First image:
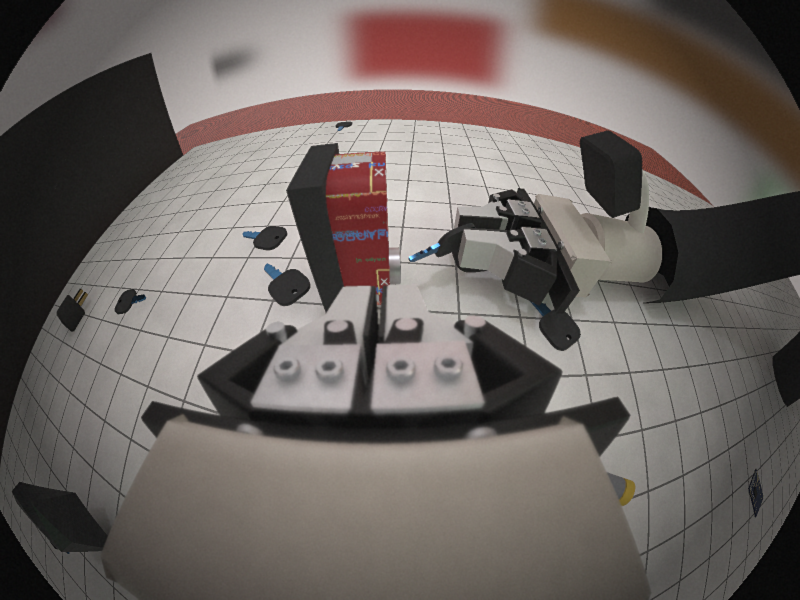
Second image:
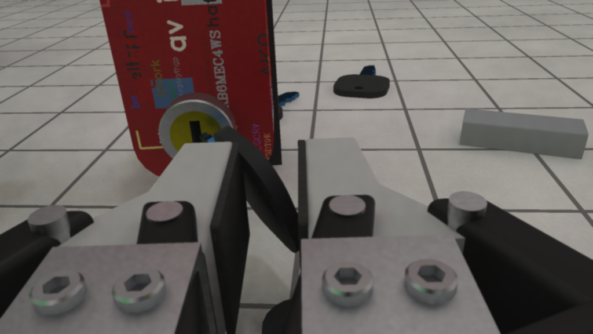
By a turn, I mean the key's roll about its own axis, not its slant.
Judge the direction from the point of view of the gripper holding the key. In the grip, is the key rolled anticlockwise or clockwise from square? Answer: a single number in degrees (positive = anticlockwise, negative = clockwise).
19
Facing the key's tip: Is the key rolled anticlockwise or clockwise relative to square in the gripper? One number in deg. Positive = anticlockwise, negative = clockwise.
-19
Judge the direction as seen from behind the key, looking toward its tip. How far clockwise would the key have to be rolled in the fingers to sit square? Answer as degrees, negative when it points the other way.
19
